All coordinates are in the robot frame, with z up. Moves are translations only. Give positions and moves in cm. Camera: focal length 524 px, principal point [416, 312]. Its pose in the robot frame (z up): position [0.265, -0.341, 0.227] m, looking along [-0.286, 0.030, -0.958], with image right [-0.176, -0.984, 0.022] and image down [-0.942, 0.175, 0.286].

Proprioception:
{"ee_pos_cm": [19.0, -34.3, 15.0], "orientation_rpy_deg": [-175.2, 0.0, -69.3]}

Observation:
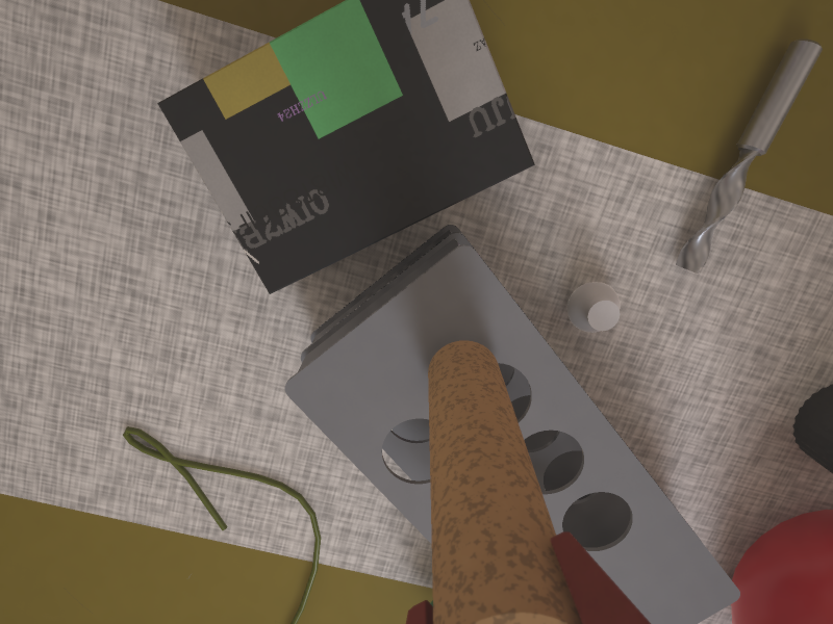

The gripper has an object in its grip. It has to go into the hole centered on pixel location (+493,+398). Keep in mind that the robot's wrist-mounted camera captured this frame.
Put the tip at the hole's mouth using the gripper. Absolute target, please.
[17.7, -35.2, 14.8]
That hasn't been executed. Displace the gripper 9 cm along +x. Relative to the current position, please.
[9.0, 0.0, 0.0]
